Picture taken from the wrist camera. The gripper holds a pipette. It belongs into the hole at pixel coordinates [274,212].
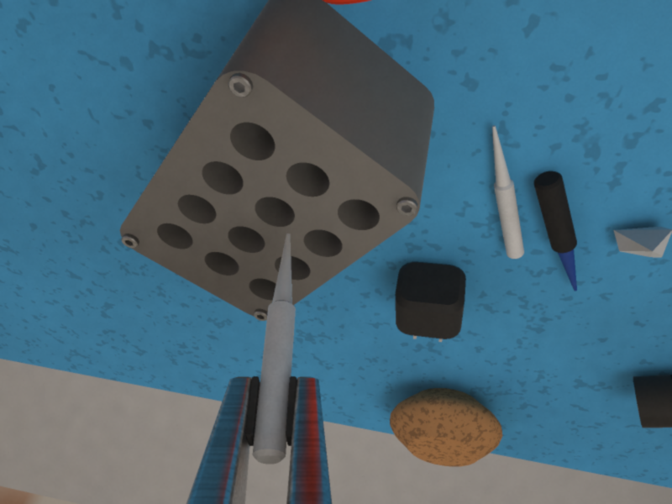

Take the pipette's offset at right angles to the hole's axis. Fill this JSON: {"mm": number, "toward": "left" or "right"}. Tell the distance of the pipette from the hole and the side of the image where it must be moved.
{"mm": 6.3, "toward": "left"}
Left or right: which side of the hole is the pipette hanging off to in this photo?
right
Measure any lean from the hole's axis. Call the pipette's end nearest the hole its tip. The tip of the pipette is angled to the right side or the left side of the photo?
It is angled to the left side.
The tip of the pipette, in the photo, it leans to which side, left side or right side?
left
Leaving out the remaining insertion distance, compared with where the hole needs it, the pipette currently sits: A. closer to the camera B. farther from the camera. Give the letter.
A
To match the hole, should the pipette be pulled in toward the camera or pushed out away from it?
Pushed out
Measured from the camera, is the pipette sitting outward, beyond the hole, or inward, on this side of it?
Inward
